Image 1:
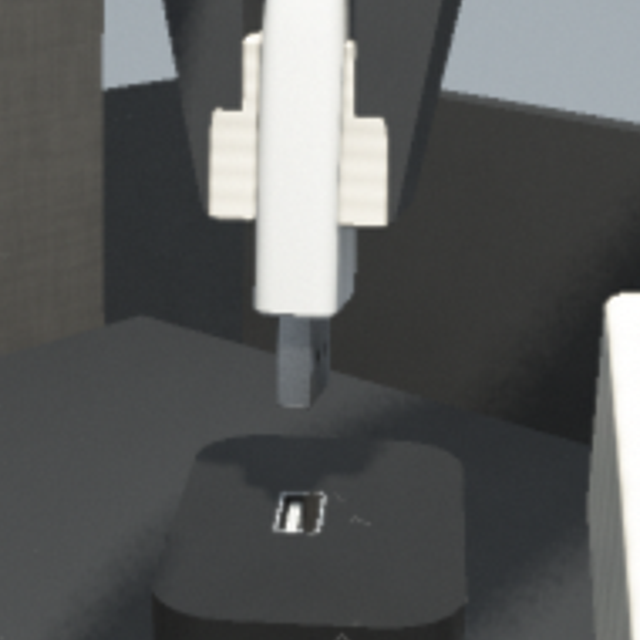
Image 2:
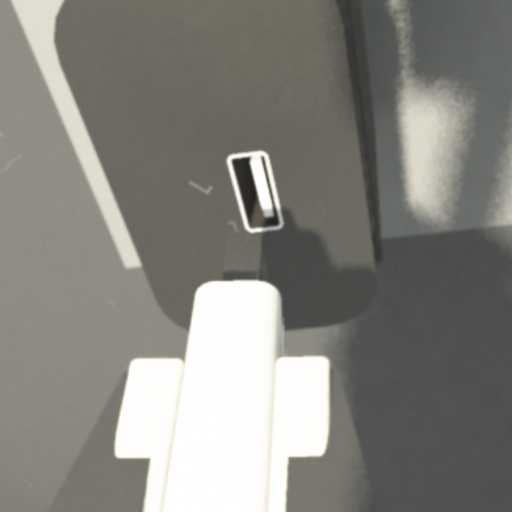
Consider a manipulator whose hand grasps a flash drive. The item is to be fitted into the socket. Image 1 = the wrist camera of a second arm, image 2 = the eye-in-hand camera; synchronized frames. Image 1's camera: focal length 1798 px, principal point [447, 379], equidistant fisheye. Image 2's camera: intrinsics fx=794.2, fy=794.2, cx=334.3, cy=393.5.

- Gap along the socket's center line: 15.7 mm
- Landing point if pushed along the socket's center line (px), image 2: [257, 198]
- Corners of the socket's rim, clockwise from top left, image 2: [229, 157], [264, 153], [281, 226], [248, 229]
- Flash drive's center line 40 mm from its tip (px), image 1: [311, 80]
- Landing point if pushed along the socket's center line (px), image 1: [300, 509]
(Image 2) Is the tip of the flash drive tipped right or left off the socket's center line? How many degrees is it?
Left, 1°
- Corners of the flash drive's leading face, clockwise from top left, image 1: [295, 381], [329, 383], [311, 409], [275, 406]
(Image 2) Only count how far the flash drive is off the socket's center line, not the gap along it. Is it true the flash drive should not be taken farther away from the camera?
Yes
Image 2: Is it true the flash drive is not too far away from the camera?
No
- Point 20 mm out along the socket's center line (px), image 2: [245, 279]
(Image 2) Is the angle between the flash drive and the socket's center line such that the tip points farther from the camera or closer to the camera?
Closer
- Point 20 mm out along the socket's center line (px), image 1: [303, 365]
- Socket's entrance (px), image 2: [256, 193]
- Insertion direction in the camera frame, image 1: [-0.05, 0.95, 0.32]
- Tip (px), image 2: [249, 265]
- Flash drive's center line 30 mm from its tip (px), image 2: [232, 444]
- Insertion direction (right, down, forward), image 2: [0.01, -0.74, 0.67]
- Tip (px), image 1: [303, 395]
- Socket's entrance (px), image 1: [300, 512]
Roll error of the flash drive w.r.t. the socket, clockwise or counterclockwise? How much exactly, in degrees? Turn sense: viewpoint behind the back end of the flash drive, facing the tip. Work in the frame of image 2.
Clockwise, 8°
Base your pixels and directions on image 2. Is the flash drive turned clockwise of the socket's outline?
Yes.
